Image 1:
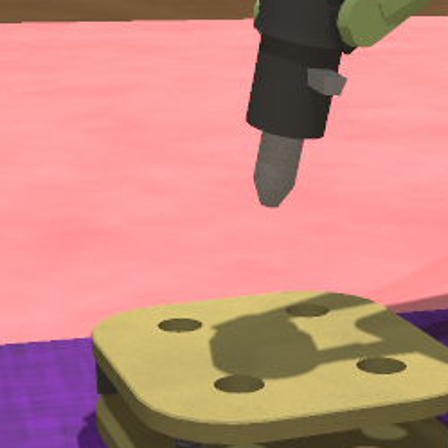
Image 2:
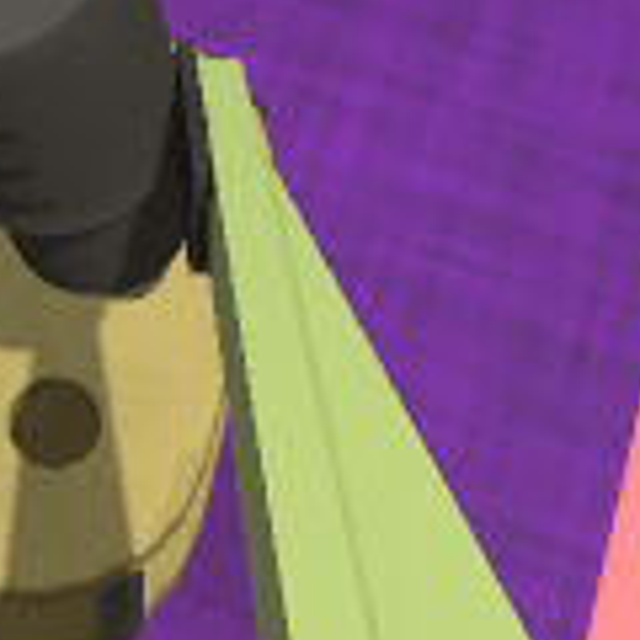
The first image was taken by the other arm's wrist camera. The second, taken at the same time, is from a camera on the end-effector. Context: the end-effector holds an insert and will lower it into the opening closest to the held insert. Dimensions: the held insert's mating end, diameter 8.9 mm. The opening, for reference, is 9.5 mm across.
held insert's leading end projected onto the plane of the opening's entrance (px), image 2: (131, 377)
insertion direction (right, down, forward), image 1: [0.01, 0.90, 0.45]
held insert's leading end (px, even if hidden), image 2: (132, 274)

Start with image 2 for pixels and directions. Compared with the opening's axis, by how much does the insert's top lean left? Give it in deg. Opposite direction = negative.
10

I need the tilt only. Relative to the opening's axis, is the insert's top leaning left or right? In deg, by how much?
left, 10°
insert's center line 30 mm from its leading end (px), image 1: (298, 59)
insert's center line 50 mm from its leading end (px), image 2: (16, 18)
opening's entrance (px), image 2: (54, 422)

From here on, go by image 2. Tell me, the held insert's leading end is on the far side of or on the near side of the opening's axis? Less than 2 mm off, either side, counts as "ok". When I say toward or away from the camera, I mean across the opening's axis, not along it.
far side

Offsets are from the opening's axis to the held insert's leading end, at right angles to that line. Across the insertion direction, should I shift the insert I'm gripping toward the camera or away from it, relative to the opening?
I should shift it toward the camera.
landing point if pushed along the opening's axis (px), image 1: (268, 305)
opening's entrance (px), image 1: (307, 310)
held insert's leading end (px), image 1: (269, 204)
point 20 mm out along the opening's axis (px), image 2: (48, 332)

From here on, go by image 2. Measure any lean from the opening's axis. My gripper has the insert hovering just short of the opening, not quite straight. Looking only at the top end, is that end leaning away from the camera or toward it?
Toward the camera.

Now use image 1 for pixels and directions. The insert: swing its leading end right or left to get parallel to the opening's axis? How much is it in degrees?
right, 11°

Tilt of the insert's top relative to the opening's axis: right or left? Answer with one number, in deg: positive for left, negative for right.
-11
